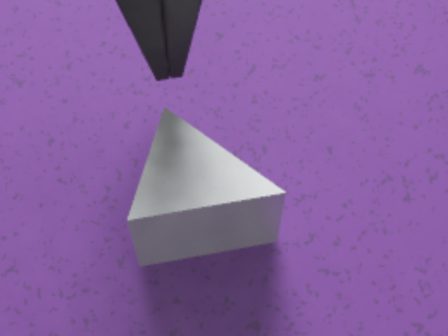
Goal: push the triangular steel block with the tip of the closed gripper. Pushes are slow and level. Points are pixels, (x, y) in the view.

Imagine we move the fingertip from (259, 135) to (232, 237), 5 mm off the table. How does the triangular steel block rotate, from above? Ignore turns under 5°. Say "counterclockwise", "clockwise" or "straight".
clockwise
